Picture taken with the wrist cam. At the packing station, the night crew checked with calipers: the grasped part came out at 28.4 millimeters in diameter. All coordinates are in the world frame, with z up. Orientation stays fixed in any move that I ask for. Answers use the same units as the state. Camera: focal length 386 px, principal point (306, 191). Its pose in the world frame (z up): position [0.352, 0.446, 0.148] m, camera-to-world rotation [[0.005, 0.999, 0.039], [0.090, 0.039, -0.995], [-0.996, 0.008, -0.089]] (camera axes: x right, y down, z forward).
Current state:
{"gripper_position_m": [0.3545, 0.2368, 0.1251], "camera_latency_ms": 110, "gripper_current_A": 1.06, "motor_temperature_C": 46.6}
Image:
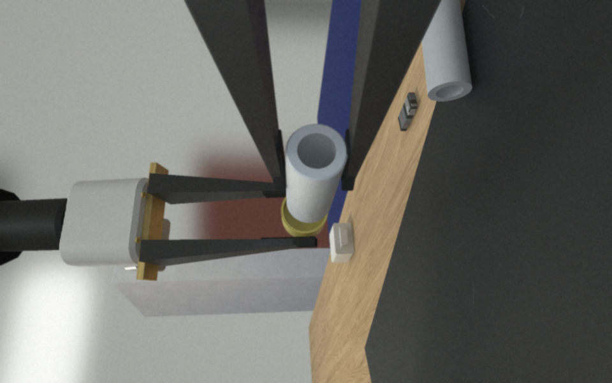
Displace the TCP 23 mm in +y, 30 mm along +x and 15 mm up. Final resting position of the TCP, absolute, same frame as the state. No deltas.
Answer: [0.3845, 0.2598, 0.1401]
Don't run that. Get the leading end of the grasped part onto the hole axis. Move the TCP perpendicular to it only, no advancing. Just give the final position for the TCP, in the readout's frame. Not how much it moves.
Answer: [0.3556, 0.2370, 0.1272]
